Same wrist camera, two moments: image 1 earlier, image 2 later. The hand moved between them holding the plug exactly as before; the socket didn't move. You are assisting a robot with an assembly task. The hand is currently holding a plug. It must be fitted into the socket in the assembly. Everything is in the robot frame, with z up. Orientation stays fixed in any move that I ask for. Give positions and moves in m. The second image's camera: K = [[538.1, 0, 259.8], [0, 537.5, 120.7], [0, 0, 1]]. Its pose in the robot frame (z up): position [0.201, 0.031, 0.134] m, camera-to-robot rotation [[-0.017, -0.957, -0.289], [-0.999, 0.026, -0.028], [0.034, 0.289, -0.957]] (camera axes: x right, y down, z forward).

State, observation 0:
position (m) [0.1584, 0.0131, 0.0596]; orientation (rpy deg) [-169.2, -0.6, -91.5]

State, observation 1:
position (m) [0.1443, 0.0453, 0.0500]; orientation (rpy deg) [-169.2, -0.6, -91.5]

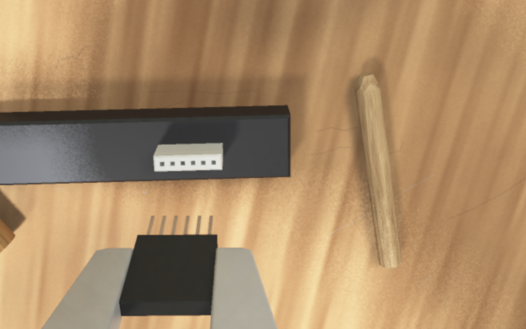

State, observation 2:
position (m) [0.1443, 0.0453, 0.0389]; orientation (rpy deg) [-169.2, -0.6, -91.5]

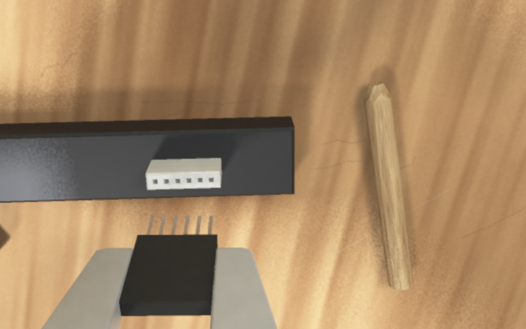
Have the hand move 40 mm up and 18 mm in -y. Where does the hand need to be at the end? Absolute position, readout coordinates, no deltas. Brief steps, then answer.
Now at [0.1443, 0.0453, 0.0389]
Move by [0.0000, -0.0180, 0.0400]
x: 0.1443 + 0.0000 = 0.1443
y: 0.0453 - 0.0180 = 0.0273
z: 0.0389 + 0.0400 = 0.0789
Answer: [0.1443, 0.0273, 0.0789]
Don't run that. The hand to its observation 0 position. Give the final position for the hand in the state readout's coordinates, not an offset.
[0.1584, 0.0131, 0.0596]
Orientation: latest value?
[-169.2, -0.6, -91.5]
